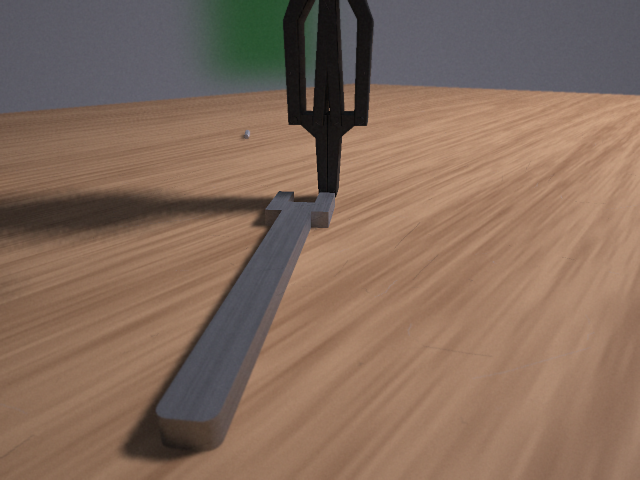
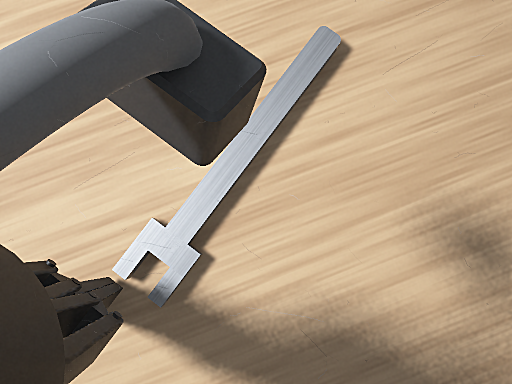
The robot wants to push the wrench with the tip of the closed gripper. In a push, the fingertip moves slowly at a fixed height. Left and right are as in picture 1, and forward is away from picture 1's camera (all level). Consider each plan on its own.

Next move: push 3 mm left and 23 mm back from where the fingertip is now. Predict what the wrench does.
It slides along with almost no turn.

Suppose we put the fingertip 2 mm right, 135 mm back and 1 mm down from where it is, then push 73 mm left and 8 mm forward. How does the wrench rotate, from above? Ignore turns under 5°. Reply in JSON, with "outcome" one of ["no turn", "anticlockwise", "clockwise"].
{"outcome": "clockwise"}

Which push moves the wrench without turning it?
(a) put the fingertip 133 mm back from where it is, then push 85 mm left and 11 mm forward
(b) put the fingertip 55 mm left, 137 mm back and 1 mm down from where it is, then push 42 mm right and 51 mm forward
(b)

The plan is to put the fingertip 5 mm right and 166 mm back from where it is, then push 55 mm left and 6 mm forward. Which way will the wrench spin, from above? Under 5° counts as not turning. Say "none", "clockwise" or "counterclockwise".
clockwise

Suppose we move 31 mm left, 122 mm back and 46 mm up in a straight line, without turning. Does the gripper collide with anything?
Yes

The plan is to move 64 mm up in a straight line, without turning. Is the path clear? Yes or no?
Yes

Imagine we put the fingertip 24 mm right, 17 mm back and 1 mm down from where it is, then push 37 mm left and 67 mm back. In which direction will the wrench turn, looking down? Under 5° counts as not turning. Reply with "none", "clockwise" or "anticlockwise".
none

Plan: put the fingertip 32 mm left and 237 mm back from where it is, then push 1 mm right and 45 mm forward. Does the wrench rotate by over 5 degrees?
No.

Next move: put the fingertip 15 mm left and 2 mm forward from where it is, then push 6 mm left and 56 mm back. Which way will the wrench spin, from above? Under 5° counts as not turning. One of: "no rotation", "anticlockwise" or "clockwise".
no rotation

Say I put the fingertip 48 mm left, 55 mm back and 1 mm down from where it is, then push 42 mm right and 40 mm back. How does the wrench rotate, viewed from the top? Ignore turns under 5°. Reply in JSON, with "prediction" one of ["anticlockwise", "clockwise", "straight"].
{"prediction": "clockwise"}

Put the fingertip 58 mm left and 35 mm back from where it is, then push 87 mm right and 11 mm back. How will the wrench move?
It slides, and turns clockwise by about 35° (seen from above).
